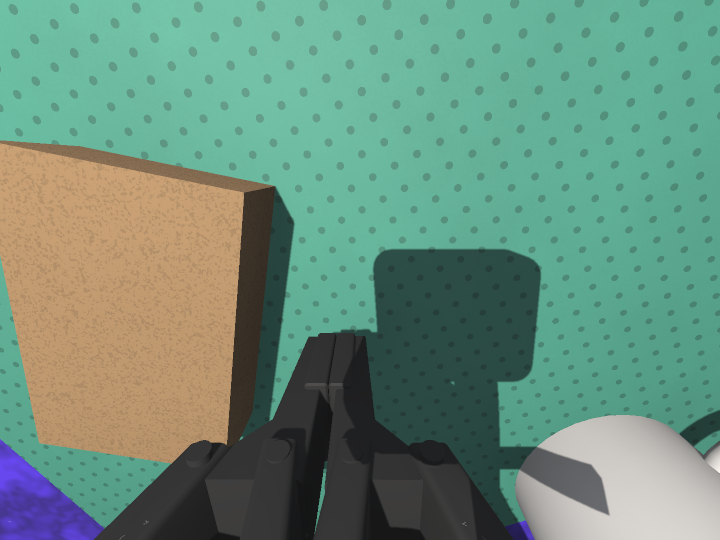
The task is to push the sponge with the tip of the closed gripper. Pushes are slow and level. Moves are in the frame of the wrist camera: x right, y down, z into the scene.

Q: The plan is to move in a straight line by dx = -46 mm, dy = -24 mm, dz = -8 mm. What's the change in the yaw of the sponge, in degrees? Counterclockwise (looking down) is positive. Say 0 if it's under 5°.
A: 18
